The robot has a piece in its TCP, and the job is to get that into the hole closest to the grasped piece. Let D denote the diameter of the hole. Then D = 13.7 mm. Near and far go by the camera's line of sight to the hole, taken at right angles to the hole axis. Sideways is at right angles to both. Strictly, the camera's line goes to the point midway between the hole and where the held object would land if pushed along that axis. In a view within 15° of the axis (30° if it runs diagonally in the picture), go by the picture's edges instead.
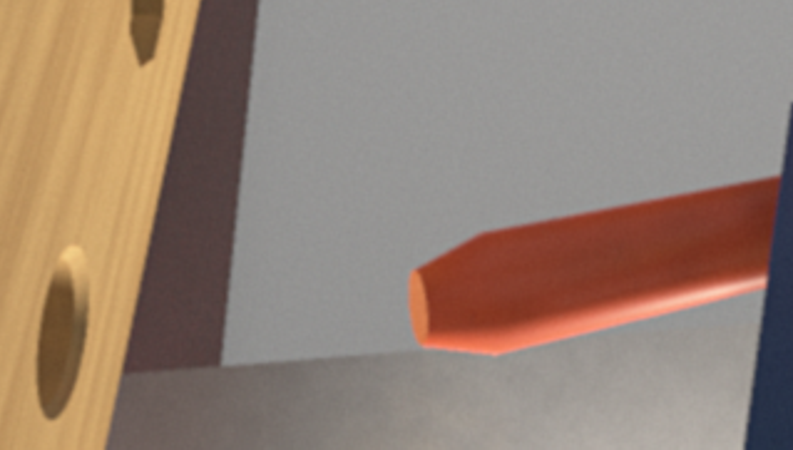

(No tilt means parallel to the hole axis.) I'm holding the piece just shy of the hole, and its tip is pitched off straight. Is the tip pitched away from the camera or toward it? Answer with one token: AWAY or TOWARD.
TOWARD
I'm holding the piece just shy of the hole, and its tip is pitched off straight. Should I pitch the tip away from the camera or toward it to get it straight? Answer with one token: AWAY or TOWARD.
AWAY
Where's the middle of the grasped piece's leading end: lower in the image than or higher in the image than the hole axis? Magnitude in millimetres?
0 mm
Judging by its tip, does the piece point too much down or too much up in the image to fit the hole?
down
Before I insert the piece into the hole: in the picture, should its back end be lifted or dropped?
Dropped
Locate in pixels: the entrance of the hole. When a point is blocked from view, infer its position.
(64, 330)
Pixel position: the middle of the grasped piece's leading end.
(417, 307)
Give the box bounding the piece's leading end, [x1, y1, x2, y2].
[408, 270, 427, 345]
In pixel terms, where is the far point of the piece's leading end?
(409, 309)
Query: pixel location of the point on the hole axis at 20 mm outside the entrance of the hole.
(282, 315)
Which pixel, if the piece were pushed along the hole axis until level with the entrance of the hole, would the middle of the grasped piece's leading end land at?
(63, 333)
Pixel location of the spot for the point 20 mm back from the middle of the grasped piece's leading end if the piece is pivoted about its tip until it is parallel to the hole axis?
(609, 293)
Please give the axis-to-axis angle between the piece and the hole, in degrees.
17
